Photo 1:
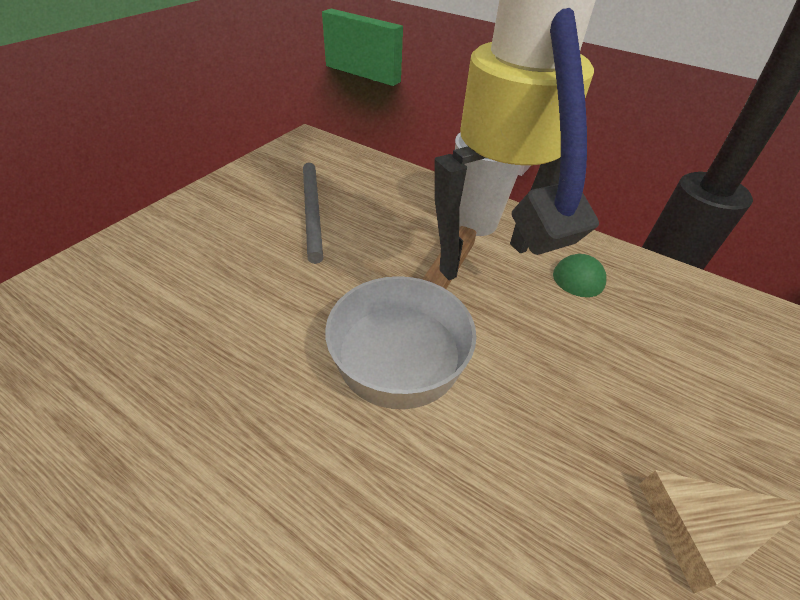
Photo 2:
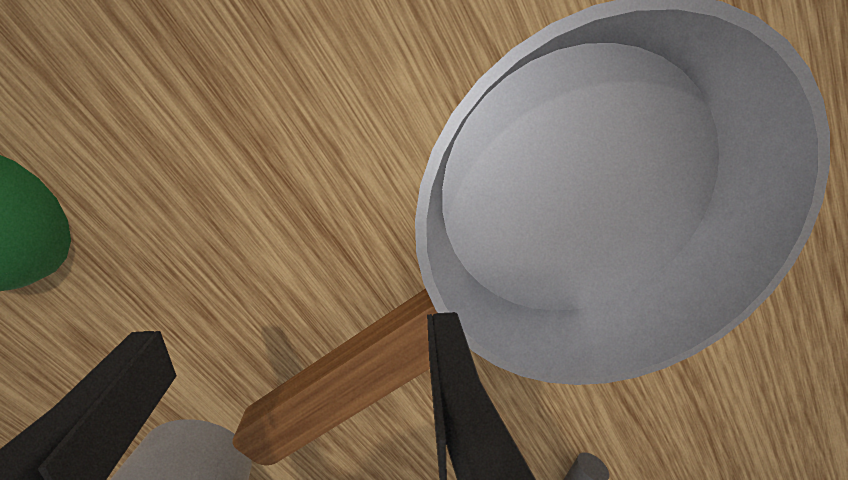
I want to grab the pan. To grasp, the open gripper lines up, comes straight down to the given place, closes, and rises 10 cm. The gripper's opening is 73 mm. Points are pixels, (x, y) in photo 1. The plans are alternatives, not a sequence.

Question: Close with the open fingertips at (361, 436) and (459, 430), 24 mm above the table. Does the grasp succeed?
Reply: No

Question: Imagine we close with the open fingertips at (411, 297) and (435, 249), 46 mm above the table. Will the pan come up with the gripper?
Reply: No.

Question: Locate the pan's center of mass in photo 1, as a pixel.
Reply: (404, 338)
